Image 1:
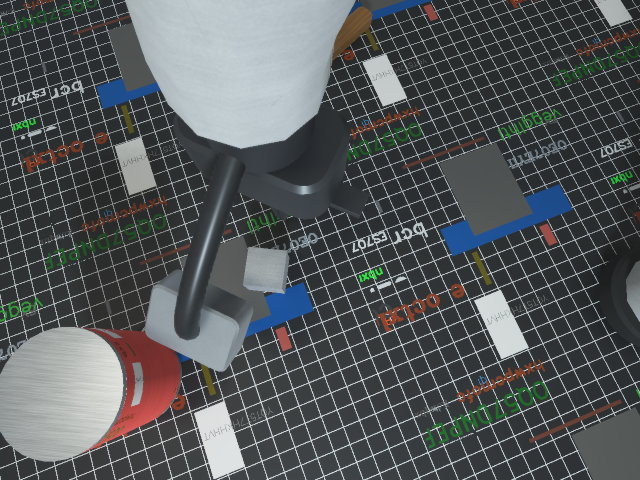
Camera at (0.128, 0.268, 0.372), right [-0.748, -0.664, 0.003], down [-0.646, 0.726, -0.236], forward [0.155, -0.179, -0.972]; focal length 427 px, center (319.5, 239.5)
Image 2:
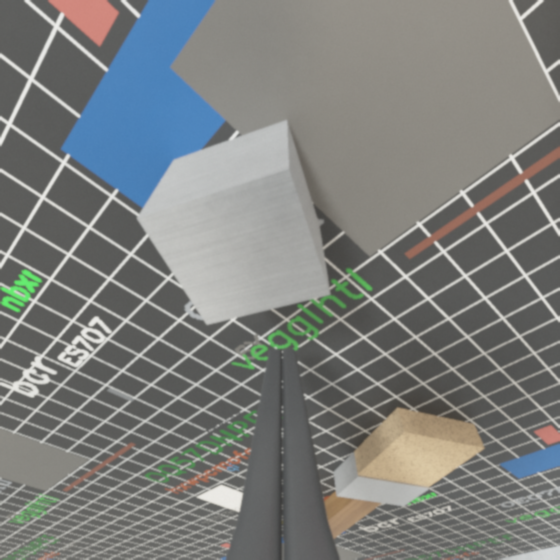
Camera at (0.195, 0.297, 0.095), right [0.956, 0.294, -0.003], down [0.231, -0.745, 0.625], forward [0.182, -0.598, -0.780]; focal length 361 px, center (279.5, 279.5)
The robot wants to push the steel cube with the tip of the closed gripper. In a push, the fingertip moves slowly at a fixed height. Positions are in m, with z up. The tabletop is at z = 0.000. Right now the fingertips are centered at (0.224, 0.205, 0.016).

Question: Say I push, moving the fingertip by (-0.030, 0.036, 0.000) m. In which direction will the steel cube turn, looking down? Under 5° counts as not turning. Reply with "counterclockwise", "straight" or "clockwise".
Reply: clockwise

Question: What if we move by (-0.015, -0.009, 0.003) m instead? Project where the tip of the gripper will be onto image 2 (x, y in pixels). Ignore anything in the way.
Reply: (232, 373)

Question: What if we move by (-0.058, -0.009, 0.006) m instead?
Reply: (93, 356)

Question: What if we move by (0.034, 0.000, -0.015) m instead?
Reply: (366, 344)
